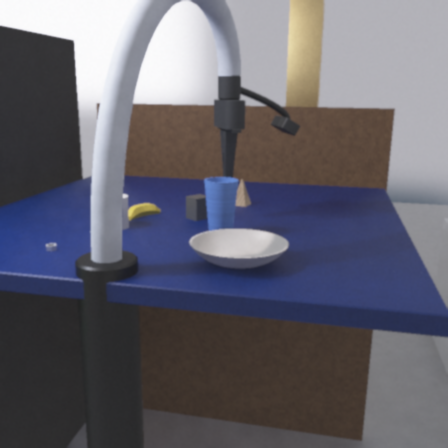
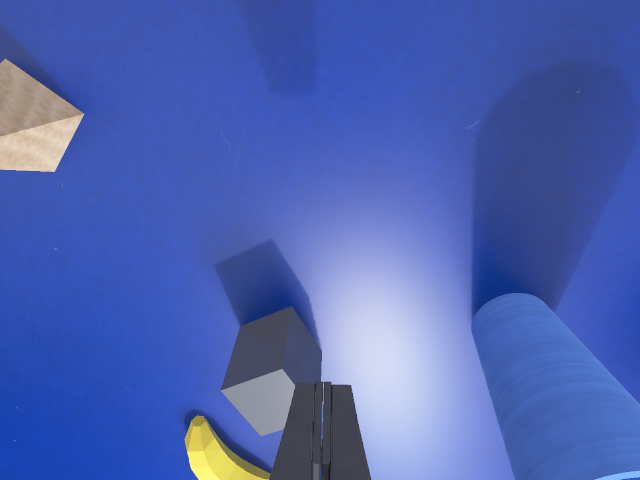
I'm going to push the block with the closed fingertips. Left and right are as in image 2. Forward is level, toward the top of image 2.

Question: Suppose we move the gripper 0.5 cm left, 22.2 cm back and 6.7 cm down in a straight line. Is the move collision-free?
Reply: No.
